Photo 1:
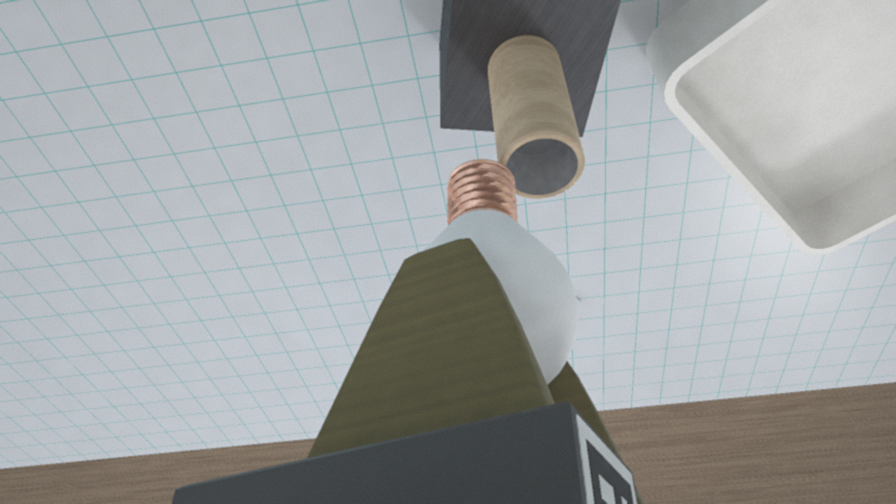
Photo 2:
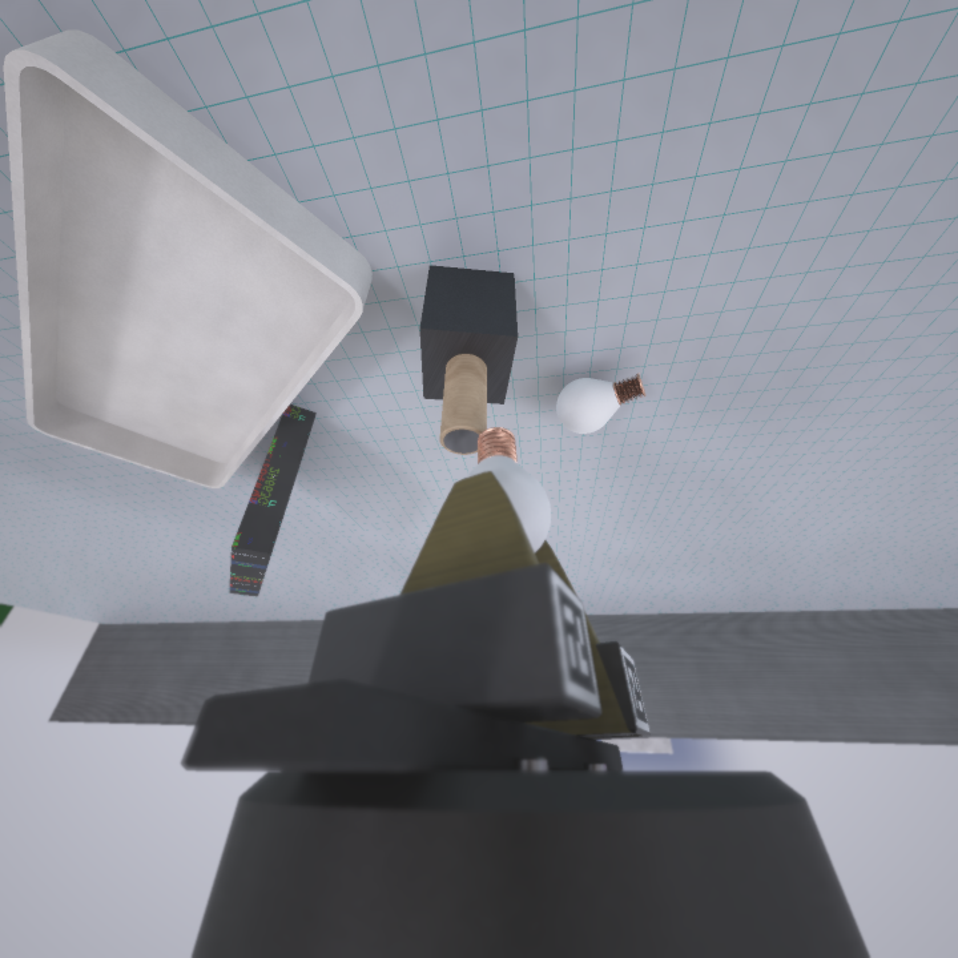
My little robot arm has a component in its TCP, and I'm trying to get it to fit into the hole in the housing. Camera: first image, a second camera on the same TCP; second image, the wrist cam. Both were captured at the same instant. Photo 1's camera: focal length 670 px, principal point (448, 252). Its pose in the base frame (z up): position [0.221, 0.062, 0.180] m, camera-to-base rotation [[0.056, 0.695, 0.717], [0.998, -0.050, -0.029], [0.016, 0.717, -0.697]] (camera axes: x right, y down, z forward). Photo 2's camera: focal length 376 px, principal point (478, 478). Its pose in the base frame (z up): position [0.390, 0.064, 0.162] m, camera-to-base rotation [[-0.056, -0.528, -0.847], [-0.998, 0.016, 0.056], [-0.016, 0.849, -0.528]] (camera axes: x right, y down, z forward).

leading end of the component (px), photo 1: (480, 181)
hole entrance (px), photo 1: (541, 167)
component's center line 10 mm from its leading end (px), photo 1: (482, 224)
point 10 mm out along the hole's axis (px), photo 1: (548, 206)
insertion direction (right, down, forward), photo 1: [-0.02, -0.72, 0.70]
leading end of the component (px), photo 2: (496, 439)
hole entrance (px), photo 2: (463, 441)
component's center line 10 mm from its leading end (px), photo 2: (497, 464)
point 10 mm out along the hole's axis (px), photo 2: (461, 467)
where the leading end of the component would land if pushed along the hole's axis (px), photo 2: (496, 437)
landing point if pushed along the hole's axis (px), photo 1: (480, 178)

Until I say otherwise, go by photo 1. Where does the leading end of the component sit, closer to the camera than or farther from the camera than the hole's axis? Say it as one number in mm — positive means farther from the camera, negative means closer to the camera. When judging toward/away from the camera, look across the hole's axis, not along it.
0.5

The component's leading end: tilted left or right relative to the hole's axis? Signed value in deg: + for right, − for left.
2

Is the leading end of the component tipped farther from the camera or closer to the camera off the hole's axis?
closer

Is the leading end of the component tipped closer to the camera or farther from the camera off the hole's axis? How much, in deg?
6° closer

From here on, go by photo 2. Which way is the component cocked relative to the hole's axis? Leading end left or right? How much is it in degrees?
1° left

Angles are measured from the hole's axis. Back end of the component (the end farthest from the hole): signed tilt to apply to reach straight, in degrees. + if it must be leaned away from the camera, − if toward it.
6°

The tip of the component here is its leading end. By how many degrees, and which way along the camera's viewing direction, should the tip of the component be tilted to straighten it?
6° toward the camera

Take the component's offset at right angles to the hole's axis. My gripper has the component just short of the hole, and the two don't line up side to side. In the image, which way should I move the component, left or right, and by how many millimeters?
Left, 10.6 mm
